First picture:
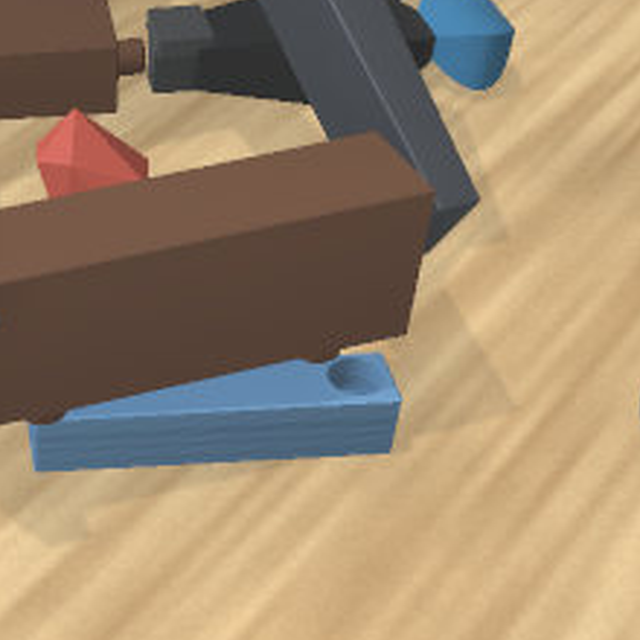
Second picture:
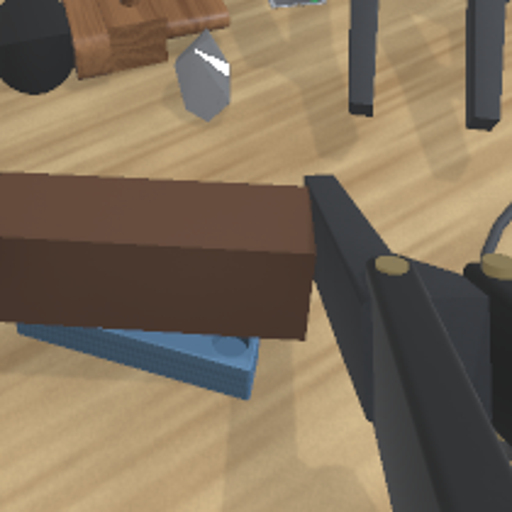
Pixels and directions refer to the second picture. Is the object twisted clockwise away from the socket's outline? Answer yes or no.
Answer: No
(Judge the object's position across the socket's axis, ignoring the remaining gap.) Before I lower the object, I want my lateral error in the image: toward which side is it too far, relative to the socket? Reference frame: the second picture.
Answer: The right.
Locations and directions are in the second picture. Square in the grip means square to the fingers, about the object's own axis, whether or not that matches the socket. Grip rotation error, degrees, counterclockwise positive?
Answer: -4°
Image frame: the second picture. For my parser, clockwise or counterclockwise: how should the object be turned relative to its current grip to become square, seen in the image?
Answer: counterclockwise
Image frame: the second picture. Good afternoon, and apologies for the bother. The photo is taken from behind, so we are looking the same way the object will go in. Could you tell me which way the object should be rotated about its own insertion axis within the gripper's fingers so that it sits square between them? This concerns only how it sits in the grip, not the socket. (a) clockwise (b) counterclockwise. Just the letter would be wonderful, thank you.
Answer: b
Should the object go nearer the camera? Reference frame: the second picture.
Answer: No
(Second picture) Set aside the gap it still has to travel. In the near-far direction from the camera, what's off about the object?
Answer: It's too near the camera.
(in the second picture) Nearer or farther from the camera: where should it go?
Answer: farther
